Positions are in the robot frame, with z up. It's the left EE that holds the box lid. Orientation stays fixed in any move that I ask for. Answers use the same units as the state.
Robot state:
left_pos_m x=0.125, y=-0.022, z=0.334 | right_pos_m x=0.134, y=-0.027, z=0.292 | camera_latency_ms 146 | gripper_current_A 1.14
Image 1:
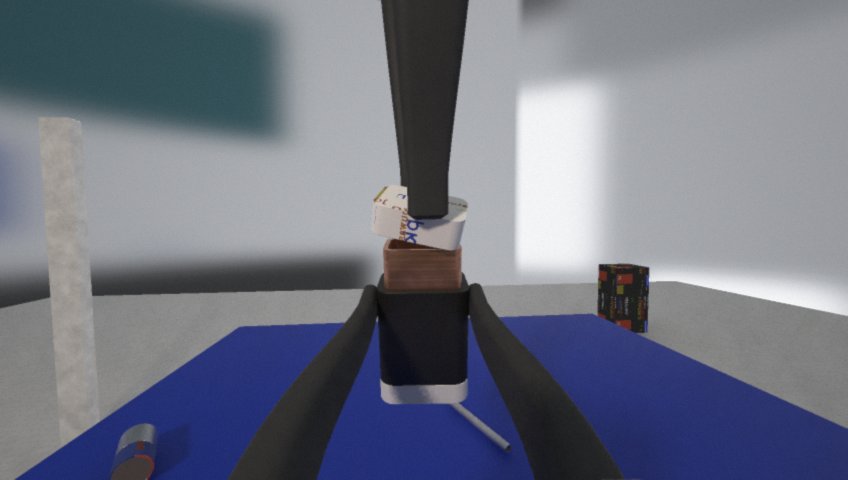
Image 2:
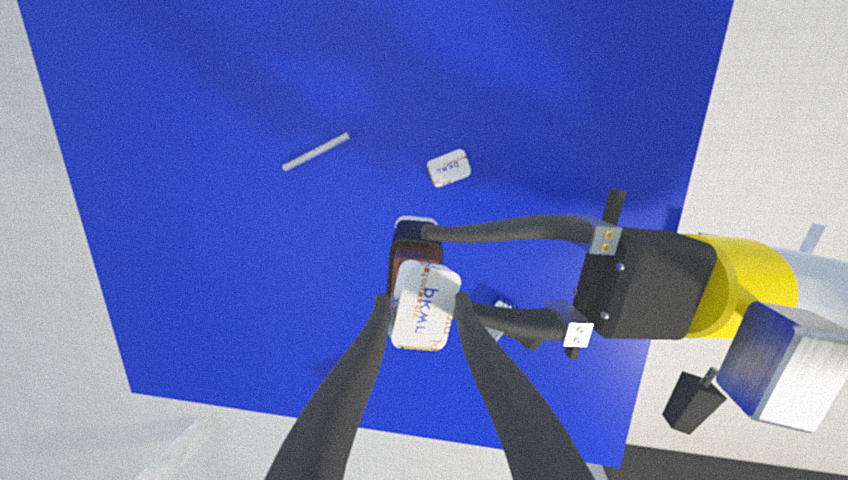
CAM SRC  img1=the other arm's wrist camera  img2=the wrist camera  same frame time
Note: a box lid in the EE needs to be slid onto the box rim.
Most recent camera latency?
146 ms
